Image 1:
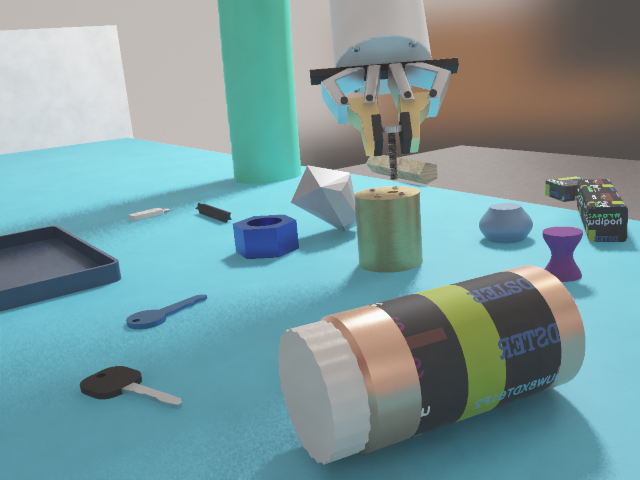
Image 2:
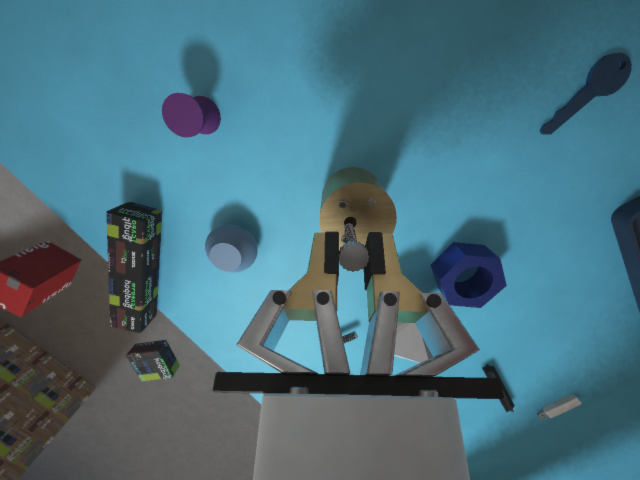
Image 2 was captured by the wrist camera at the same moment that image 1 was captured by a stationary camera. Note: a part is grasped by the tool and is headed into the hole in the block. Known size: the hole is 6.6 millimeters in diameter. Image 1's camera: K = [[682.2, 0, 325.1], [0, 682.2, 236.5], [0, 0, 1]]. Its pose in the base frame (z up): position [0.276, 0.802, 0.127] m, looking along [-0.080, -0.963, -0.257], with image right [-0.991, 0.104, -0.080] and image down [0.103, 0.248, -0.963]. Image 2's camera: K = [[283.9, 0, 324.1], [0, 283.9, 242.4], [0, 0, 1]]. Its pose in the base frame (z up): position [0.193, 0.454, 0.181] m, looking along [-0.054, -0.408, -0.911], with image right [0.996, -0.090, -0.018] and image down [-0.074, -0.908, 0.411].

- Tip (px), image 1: (394, 179)
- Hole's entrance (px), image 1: (392, 191)
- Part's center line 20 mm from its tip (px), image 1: (392, 146)
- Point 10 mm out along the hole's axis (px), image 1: (392, 175)
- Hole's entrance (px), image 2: (350, 222)
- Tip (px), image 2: (349, 228)
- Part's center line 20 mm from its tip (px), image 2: (351, 245)
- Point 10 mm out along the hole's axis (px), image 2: (351, 229)
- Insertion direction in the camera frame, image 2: [0.02, -0.41, 0.91]
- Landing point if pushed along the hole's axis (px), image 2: (348, 222)
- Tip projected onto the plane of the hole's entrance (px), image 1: (394, 191)
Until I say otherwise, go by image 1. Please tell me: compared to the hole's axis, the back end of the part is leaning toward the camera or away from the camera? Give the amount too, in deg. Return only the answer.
0.0°
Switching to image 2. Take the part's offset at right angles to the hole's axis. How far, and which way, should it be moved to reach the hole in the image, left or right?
1 mm right
